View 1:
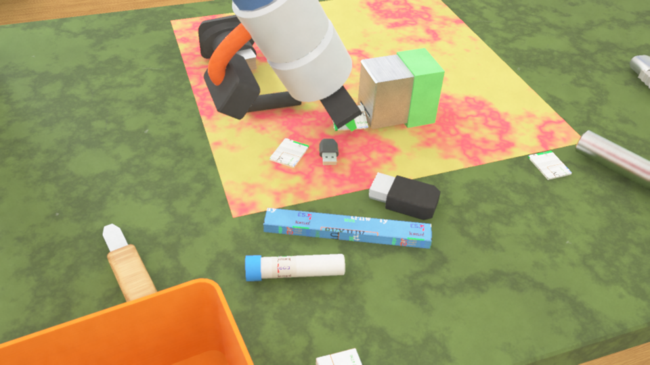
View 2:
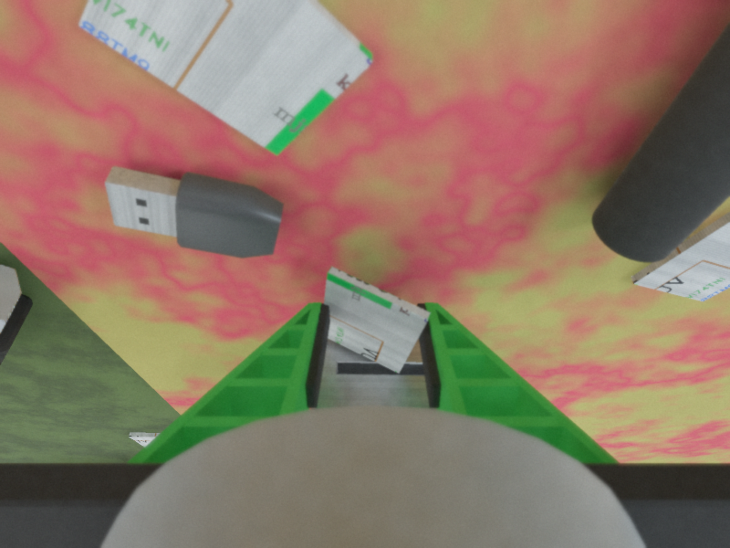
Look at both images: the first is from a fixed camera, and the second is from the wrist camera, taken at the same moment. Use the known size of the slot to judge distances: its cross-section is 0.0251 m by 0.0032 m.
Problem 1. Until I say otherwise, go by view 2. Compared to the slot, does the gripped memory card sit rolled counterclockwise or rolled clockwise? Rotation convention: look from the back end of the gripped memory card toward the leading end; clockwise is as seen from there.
clockwise

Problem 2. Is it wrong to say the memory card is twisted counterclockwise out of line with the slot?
Yes

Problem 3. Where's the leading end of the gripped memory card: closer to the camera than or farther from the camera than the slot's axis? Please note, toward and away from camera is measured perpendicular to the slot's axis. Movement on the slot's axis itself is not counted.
farther

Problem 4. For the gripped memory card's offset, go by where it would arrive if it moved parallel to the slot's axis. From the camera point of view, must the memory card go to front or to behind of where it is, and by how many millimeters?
To front, 3.8 mm

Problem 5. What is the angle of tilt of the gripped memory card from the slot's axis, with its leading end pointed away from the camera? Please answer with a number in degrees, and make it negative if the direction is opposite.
1

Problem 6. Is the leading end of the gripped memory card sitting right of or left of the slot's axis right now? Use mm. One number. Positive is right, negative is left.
-6.6

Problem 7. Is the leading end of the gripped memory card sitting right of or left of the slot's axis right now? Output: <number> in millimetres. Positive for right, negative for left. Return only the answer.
-6.6

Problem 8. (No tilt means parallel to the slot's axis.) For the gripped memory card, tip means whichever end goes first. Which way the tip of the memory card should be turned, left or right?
It should be turned to the right.

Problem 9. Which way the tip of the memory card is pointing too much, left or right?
It points too much to the left.

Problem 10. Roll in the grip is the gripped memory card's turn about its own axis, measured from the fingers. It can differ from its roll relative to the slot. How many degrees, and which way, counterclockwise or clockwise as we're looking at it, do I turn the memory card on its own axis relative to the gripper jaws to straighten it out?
25 degrees counterclockwise
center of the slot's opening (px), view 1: (364, 108)
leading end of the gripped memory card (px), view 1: (365, 116)
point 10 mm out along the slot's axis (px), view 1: (355, 110)
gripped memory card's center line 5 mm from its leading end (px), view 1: (360, 117)
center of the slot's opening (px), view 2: (383, 368)
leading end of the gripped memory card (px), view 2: (360, 350)
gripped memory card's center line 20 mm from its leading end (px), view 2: (370, 317)
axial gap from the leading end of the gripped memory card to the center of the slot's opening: 1.4 mm
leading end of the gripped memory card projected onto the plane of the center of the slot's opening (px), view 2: (360, 352)
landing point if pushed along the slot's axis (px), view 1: (366, 116)

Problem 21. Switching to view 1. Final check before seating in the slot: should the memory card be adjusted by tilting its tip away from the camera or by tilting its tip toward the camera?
It should be adjusted by tilting its tip 3° away from the camera.

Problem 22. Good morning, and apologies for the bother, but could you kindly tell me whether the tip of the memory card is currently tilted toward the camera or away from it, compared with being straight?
Toward

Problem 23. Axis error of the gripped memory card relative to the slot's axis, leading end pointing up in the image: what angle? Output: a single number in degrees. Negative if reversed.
-5

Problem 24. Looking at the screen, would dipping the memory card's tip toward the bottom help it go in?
No
